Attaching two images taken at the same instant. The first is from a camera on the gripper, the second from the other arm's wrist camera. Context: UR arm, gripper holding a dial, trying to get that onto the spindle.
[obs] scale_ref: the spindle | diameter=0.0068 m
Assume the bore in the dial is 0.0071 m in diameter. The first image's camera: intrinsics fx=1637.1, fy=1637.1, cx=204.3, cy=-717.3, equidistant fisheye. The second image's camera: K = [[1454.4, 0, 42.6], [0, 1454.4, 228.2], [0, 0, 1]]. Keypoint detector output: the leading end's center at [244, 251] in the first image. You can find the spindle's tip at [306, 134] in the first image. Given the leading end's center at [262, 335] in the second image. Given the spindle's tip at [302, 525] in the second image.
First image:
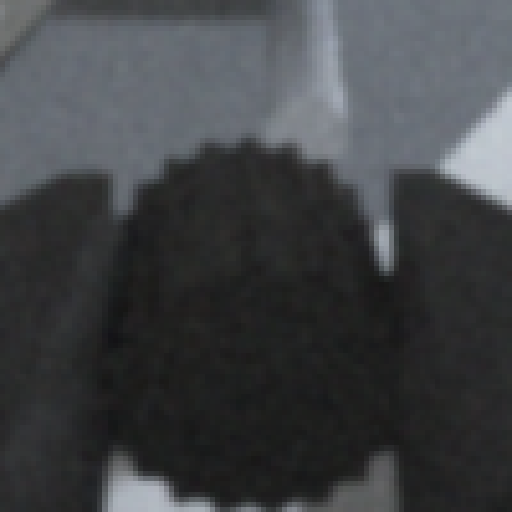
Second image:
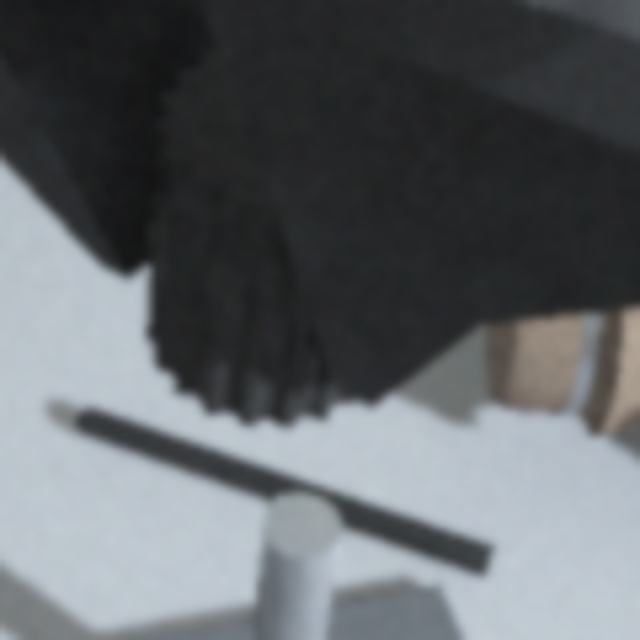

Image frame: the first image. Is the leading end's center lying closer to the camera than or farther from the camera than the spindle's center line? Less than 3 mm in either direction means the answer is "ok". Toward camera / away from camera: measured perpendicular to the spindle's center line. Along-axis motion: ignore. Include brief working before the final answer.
The first image: leading end at [244, 251], spindle at [306, 134]
The second image: leading end at [262, 335], spindle at [302, 525]
Let g be the gap along the axis, d the offset away from the first image's camera, and s the offset to the right in the first image
s ≈ -4.9 mm
In the first image it looks 8.3 mm out along the axis: 0.35 g + 0.94 d + 0.05 s = 8.3
In the second image it looks 13.8 mm out along the axis: 0.58 g - 0.74 d - 0.35 s = 13.8
Solving: g = 22.0 mm, d = 0.9 mm
Answer: ok

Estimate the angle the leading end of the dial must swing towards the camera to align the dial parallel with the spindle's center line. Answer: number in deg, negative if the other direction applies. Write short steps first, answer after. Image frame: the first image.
Leading end at [244, 251]
20 mm back along its center line: [255, 383]
If it were straight, that would be at [240, 383]
The difference has a component of 0.5 px farther from the camera
At about 13.91 px/mm, that's 0.5 / 13.91 = 0.0 mm
Its rear end leans asin(0.0 / 20) = 0° that way
Answer: 0

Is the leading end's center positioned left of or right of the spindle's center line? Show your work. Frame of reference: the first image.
Leading end at [244, 251], spindle at [306, 134]
Gap along the axis ≈ 22.0 mm
Pushed straight on, it lands at [247, 145]
Its miss has a component of 59.2 px left
Scale that way ≈ 12.17 px/mm
Offset = 59.2 / 12.17 = 4.9 mm
Answer: left

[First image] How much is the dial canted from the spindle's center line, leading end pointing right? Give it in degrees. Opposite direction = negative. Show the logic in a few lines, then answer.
Leading end at [244, 251]
20 mm back along its center line: [255, 383]
If it were straight, that would be at [240, 383]
The difference has a component of 14.9 px right
At about 17.17 px/mm, that's 14.9 / 17.17 = 0.9 mm
Its rear end leans asin(0.9 / 20) = 3° that way, so its leading end points left
Answer: -3
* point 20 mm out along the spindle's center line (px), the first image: [313, 227]
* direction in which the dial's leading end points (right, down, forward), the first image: [-0.01, 0.16, 0.99]
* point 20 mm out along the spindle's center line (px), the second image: [321, 373]
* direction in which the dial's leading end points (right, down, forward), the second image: [0.01, 0.71, 0.71]
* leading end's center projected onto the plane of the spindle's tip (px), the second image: [248, 504]

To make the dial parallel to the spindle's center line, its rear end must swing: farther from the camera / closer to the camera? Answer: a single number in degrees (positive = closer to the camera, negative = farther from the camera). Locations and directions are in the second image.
-1

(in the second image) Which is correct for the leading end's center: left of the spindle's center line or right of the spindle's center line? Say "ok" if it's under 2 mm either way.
left

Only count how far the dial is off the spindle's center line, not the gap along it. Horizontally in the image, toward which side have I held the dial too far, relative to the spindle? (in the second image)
The left.
